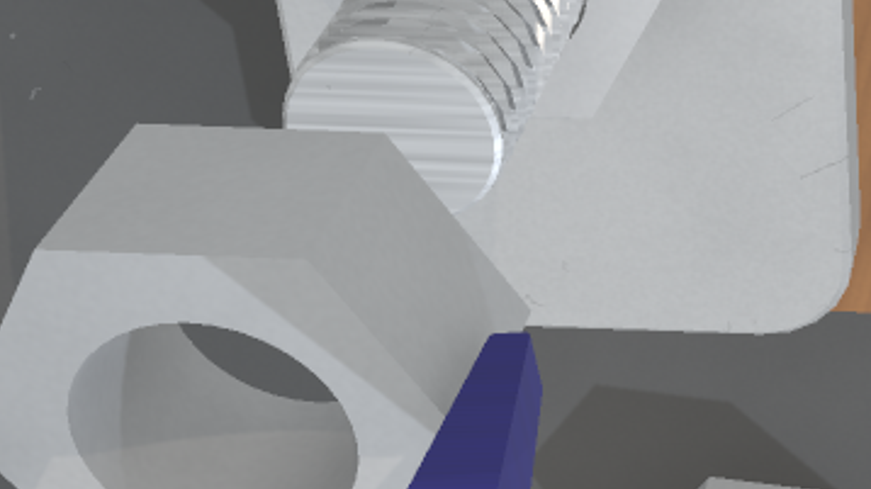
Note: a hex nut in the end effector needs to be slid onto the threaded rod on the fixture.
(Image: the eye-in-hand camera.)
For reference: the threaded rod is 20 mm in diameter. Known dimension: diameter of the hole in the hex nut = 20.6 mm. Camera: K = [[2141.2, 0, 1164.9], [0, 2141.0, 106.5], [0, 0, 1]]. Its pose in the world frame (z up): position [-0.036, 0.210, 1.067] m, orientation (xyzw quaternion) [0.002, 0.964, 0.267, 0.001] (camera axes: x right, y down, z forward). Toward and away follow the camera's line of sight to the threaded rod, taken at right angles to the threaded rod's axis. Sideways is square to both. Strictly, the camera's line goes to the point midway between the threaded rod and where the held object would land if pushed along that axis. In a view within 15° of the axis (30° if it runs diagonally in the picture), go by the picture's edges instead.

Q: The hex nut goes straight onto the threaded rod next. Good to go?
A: Yes. It's lined up and straight, so guide it straight on.
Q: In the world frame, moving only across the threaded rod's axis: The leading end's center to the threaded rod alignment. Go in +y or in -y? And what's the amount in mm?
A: 0 mm
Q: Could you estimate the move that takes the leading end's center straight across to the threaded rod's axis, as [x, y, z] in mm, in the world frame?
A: [0.0, -0.2, 0.0]
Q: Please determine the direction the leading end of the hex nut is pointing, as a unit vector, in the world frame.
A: [0.00, 0.01, -1.00]
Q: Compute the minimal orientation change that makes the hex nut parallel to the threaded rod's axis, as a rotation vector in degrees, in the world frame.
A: [0, 0, 0]
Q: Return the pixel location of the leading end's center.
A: (297,299)
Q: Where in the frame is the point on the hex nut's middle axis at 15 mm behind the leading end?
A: (224,420)
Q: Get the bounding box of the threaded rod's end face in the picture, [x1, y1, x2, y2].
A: [286, 48, 494, 221]
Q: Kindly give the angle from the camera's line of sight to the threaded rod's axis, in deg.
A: 36.9°
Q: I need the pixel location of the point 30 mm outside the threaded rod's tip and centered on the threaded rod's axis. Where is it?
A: (269,343)
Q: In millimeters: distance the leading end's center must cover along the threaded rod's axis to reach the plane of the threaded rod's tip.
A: 24 mm
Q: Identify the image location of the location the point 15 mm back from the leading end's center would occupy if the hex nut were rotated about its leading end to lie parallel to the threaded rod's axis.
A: (225,421)
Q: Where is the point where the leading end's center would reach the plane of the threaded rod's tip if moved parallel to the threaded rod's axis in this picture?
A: (391,139)
